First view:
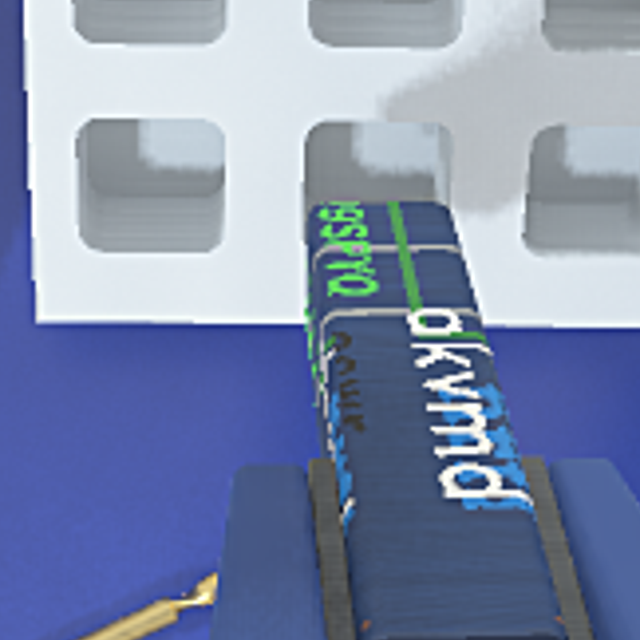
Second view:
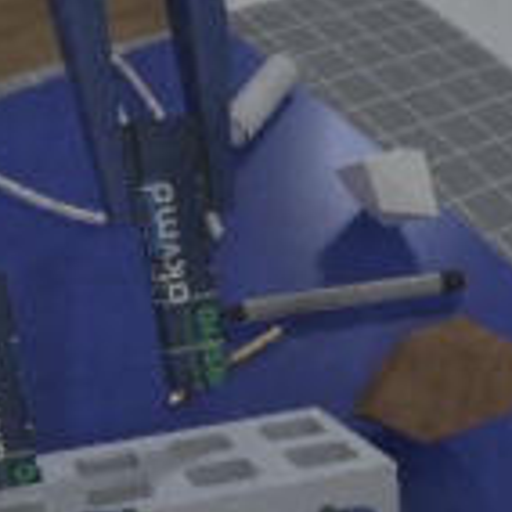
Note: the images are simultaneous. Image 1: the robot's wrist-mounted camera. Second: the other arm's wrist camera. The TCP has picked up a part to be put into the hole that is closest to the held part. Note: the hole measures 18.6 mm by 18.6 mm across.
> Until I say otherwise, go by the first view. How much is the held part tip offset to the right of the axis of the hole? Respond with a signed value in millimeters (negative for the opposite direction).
-1
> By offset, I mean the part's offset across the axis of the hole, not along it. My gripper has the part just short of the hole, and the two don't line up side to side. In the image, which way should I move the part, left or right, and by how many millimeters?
Right, 1 mm
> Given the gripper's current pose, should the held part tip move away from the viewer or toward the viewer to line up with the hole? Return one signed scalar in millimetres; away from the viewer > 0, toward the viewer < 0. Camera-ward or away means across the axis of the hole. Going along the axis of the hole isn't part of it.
0
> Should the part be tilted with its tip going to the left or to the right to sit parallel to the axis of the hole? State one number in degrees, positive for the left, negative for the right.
-1
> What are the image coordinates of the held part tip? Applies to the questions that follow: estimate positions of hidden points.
(377, 265)
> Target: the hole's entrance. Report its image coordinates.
(377, 189)
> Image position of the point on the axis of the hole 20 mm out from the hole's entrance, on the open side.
(389, 264)
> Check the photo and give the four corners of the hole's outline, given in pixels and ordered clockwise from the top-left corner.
(305, 120), (455, 122), (445, 256), (300, 254)
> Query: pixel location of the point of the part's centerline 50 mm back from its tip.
(425, 522)
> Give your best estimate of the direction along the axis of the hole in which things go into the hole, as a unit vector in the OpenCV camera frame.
[0.01, -0.49, 0.87]
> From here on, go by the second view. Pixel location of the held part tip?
(195, 380)
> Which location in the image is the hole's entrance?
(199, 445)
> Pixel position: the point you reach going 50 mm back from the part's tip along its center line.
(170, 210)
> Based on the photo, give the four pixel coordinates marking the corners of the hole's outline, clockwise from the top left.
(163, 443), (223, 432), (237, 448), (174, 459)
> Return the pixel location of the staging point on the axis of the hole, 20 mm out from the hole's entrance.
(191, 380)
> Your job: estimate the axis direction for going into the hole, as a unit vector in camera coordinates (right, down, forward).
[0.14, 0.96, 0.25]
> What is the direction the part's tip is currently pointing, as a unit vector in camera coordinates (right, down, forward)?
[0.16, 0.96, 0.25]
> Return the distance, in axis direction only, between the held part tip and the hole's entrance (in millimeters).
19 mm
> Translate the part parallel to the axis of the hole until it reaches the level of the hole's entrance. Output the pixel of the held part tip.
(203, 444)
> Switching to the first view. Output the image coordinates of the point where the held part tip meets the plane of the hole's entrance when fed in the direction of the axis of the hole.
(366, 193)
